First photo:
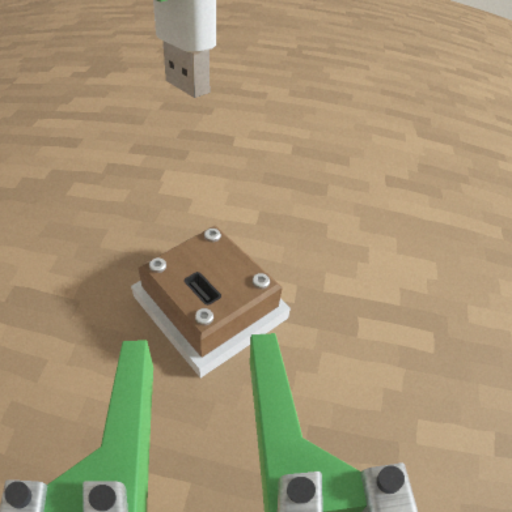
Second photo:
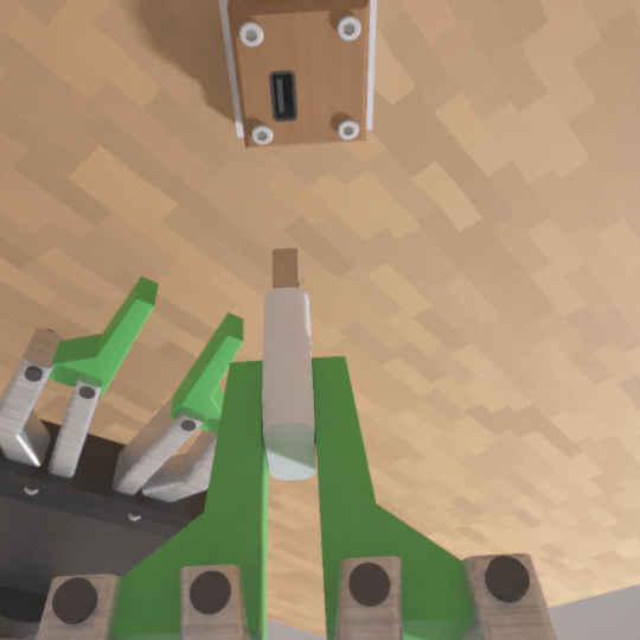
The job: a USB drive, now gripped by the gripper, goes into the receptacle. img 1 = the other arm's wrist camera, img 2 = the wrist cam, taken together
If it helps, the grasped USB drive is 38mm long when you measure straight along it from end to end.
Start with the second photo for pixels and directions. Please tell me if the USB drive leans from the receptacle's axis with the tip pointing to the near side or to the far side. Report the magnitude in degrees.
0 degrees

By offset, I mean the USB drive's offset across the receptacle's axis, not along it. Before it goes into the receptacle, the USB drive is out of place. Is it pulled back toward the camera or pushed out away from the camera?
Pulled back

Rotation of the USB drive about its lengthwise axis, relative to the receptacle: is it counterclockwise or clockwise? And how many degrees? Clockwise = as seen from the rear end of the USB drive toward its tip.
0 degrees
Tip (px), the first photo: (187, 87)
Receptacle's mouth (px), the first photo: (202, 288)
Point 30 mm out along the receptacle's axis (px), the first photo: (199, 226)
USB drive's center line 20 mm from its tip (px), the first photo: (183, 8)
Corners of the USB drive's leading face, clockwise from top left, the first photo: (165, 81), (180, 76), (210, 93), (194, 99)
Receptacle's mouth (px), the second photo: (283, 96)
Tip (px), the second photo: (287, 272)
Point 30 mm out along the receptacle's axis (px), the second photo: (284, 156)
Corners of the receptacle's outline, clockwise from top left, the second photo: (272, 74), (291, 73), (294, 117), (275, 119)
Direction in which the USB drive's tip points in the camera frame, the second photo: [-0.03, -0.73, 0.69]
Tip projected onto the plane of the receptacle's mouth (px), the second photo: (283, 85)
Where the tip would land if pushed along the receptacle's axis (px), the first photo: (197, 282)
